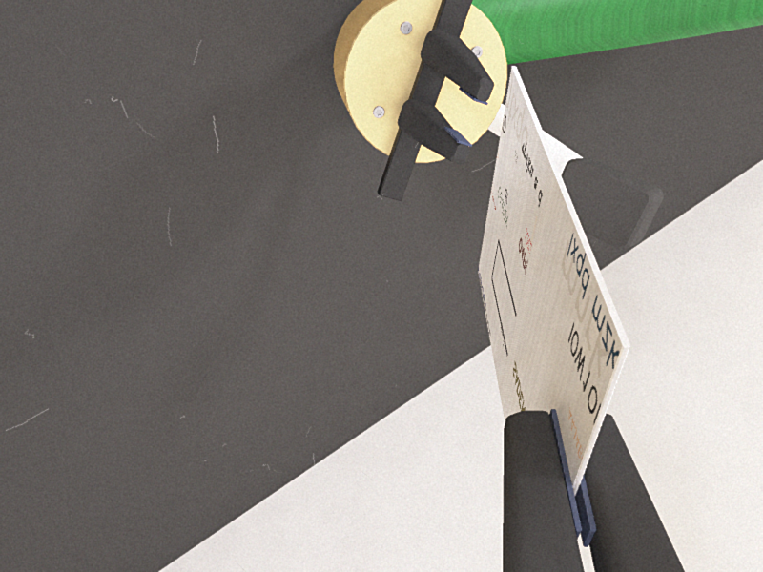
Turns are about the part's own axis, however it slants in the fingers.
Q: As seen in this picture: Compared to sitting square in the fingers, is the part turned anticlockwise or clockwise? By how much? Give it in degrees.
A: 3° clockwise
